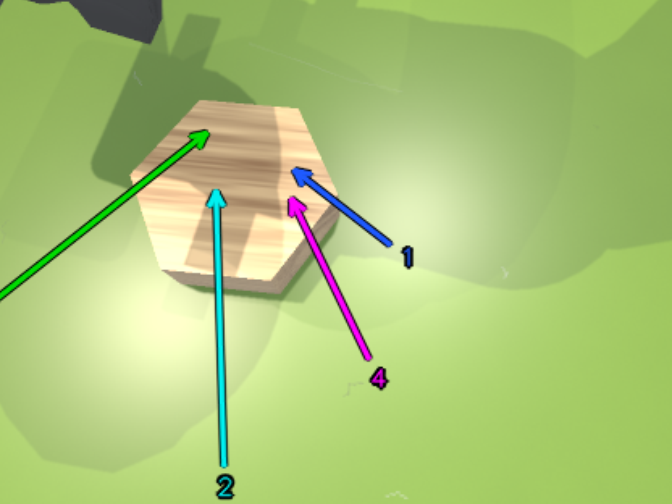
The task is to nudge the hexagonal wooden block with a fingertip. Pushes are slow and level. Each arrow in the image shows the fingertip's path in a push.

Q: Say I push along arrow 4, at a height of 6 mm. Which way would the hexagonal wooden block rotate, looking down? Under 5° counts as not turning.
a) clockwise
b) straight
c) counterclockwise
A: c
